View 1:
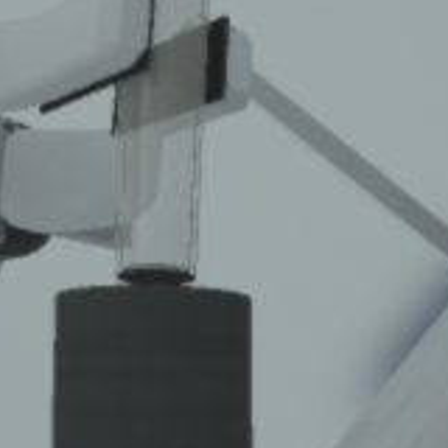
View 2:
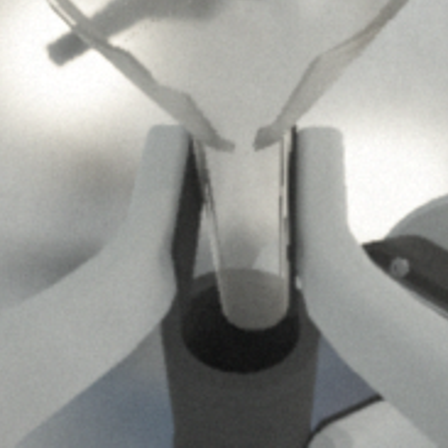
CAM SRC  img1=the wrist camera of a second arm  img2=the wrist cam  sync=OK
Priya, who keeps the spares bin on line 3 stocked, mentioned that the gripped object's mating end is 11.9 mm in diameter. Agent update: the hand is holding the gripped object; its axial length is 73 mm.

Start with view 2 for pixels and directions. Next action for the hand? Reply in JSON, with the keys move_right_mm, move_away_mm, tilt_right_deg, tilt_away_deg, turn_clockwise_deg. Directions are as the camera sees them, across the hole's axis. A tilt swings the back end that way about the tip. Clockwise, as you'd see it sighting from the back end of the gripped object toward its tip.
{"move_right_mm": -2.2, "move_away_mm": -2.8, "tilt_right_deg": 3, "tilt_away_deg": 2, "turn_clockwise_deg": 0}

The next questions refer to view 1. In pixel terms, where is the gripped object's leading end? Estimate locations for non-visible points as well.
[155, 277]

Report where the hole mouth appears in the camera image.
[153, 298]

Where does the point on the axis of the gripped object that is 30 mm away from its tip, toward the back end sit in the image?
[162, 45]

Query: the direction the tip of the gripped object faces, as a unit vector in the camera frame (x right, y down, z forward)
[-0.01, 0.93, -0.38]

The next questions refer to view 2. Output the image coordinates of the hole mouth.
[240, 325]

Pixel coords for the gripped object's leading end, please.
[254, 304]

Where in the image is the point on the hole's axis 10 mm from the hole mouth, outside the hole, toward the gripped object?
[239, 286]

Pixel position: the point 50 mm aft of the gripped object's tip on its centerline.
[235, 48]

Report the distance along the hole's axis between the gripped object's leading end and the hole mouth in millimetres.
2.0 mm

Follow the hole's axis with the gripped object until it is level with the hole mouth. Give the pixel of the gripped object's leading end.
[254, 311]

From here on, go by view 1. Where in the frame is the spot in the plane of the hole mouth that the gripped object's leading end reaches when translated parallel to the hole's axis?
[155, 294]

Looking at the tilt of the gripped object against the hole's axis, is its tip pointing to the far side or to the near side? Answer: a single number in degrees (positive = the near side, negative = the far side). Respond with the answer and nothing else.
+3.7

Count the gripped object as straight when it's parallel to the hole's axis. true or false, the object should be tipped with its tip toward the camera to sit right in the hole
false
